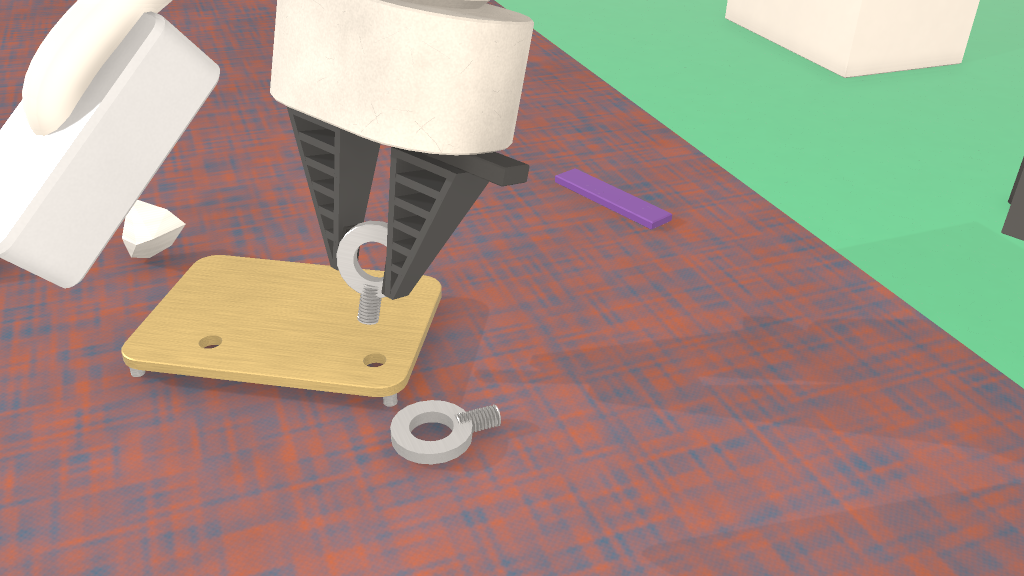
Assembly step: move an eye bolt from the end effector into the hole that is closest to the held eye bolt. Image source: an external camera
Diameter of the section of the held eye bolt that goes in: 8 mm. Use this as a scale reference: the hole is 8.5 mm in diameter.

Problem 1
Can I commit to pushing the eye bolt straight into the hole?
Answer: No. Tilt the eye bolt's top 10.3 degrees left and 8.2 degrees towards the camera, pivoting on its lower end. Shift the eye bolt 1.5 mm right and 9.6 mm towards the camera. Then push it straight in.
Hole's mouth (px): (374, 360)
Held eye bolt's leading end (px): (367, 320)
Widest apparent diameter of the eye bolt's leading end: 21 px
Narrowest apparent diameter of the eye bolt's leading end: 9 px
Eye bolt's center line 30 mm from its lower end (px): (377, 244)
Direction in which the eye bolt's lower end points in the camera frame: [-0.18, 0.91, 0.37]
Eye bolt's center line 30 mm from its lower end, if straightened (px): (362, 249)
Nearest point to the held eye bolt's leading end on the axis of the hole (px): (373, 334)
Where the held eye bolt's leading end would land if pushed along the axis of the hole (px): (369, 345)
